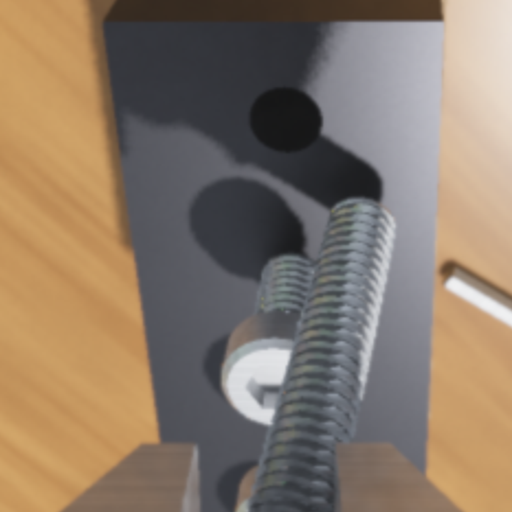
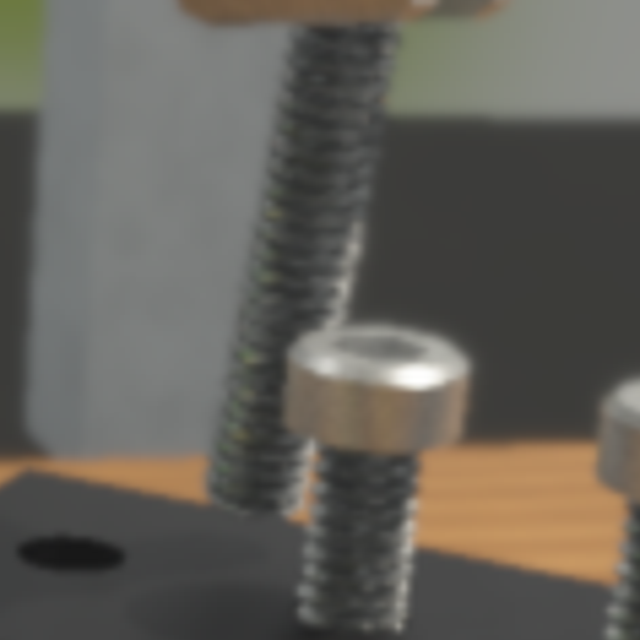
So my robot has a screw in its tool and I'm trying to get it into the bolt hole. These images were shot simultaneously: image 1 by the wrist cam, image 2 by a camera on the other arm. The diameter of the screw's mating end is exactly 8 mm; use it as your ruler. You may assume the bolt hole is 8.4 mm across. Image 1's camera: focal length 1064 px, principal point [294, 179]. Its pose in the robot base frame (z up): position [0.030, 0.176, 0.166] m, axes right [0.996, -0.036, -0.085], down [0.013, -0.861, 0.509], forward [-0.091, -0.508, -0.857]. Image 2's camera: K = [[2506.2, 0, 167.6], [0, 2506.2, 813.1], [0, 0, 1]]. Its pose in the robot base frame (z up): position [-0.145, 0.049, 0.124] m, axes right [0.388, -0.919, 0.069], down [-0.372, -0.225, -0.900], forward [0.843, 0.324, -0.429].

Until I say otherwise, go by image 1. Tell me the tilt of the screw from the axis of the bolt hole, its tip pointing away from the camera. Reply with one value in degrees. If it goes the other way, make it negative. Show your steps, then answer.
If it were straight, the screw would be seen about 33° from end-on
It's seen about 43° from end-on
Its back end leans 43 - 33 = 10° further from the camera, so its tip points nearer to the camera
So: -10

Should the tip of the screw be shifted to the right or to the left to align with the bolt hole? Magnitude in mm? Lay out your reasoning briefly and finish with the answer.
Tip at [362, 222], bolt hole at [285, 120]
Gap along the axis ≈ 4.1 mm
Pushed straight in, it lands at [363, 203]
Its miss has a component of 87.2 px to the right
Scale that way ≈ 8.72 px/mm
Offset = 87.2 / 8.72 = 10.0 mm
So: left, 10.0 mm

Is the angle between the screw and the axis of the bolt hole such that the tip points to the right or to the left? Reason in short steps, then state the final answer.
Tip at [362, 222]
30 mm back along its center line: [311, 434]
If it were straight, that would be at [352, 403]
The difference has a component of 36.4 px to the left
At about 11.0 px/mm, that's 36.4 / 11.0 = 3.3 mm
Its back end leans asin(3.3 / 30) = 6° that way, so its tip points to the right
So: right

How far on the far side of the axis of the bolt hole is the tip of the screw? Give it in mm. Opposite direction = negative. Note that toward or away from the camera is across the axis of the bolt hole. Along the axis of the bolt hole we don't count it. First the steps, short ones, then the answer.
Image 1: tip at [362, 222], bolt hole at [285, 120]
Image 2: tip at [251, 497], bolt hole at [71, 554]
Let g be the gap along the axis, d the offset away from image 1's camera, and s the offset to the right in image 1
s ≈ 10.0 mm
In image 1 it looks 9.7 mm out along the axis: 0.47 g + 0.88 d - 0.08 s = 9.7
In image 2 it looks 5.1 mm out along the axis: 0.94 g - 0.17 d + 0.29 s = 5.1
Solving: g = 4.1 mm, d = 9.7 mm
So: +9.7

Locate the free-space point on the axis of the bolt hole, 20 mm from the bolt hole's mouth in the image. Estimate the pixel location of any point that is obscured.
[266, 215]

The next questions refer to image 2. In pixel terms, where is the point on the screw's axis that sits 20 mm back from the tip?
[300, 253]

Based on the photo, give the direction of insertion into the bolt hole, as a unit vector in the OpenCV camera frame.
[-0.07, 0.90, 0.43]

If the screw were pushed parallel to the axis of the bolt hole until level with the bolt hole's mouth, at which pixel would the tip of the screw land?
[247, 548]
